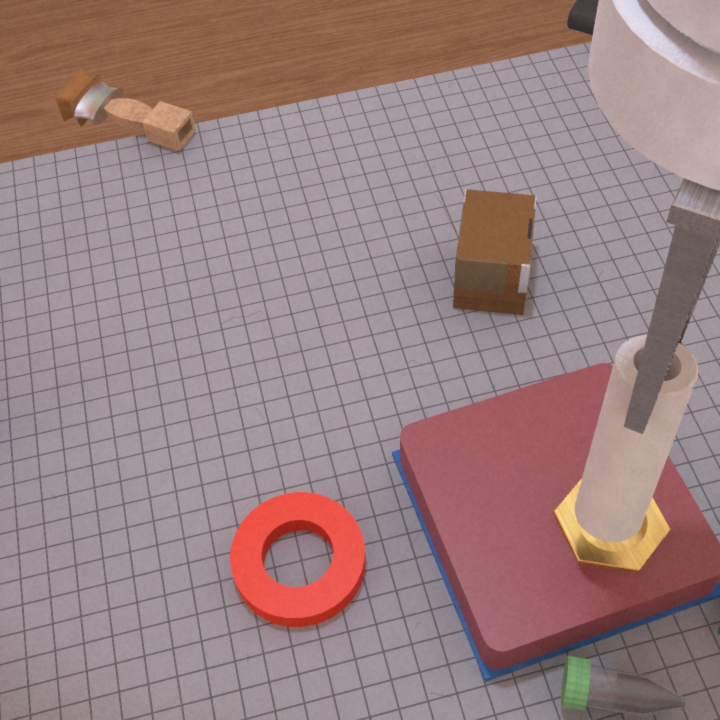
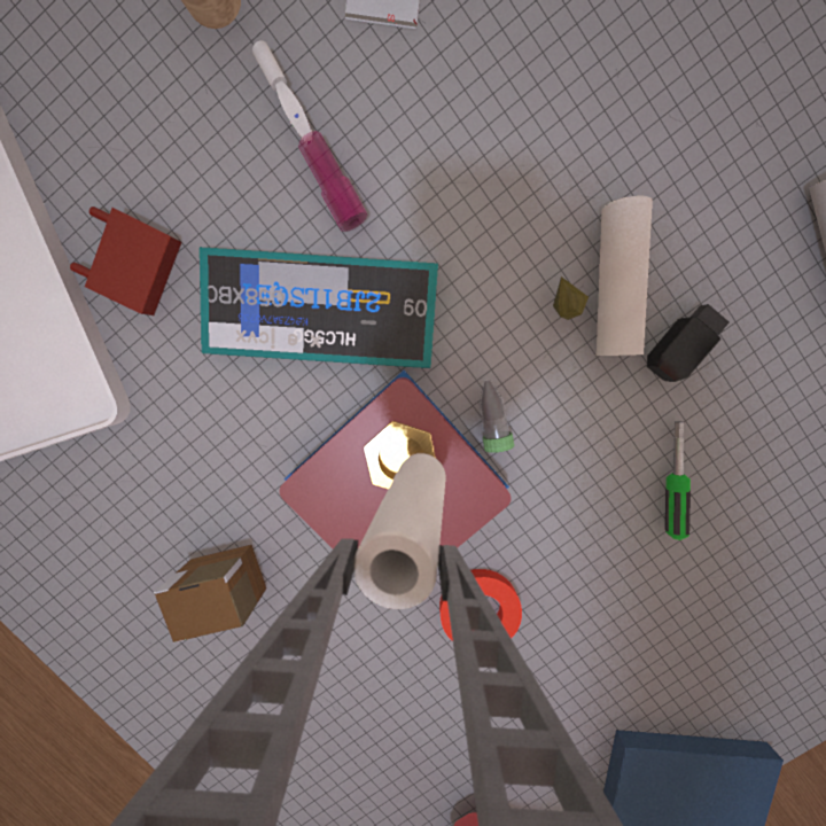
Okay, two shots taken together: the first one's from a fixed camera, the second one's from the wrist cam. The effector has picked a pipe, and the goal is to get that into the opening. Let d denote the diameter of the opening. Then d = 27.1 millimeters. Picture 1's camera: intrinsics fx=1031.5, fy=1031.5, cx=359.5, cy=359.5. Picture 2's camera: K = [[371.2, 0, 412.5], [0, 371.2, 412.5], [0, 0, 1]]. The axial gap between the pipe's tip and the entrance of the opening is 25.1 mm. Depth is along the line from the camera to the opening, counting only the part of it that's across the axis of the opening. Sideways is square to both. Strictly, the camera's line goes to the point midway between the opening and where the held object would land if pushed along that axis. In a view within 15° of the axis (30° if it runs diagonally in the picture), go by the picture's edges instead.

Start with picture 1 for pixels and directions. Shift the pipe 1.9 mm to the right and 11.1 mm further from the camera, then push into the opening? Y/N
No. Swing the pipe's rear end 7 degrees nearer to the camera, pivoting on its tip. Then make that move, and push it straight in.
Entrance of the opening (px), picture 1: (611, 519)
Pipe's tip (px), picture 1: (608, 512)
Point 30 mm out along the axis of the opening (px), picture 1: (625, 483)
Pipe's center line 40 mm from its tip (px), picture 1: (629, 447)
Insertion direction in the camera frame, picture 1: [0.04, 0.56, 0.83]
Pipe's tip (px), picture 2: (421, 477)
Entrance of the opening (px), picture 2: (401, 459)
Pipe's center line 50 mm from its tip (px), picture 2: (408, 521)
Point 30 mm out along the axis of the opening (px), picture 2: (399, 475)
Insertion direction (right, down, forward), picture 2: [0.00, -0.15, 0.99]
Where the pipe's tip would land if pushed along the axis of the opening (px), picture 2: (420, 463)
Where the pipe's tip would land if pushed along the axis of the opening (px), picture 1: (598, 541)
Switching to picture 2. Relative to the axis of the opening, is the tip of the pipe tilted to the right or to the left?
Right
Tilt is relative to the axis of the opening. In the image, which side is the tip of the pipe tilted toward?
Right
